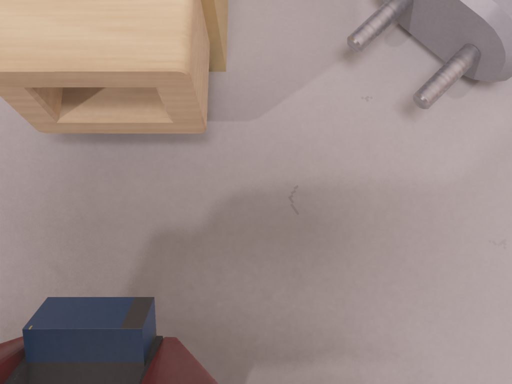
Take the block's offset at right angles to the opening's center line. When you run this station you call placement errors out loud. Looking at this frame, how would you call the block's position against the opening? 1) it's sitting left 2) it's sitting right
2
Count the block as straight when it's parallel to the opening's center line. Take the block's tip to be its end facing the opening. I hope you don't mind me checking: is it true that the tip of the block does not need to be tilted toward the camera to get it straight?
Yes
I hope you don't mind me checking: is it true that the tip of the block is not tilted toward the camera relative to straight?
No
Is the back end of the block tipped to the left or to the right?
right
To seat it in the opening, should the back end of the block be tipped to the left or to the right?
left
